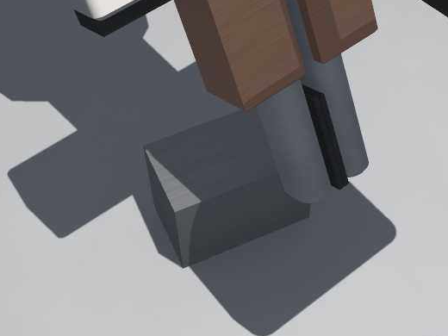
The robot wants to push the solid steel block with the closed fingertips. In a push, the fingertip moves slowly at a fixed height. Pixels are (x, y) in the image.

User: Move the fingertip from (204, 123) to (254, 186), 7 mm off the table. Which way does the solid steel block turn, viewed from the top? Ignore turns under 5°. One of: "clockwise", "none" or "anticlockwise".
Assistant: clockwise
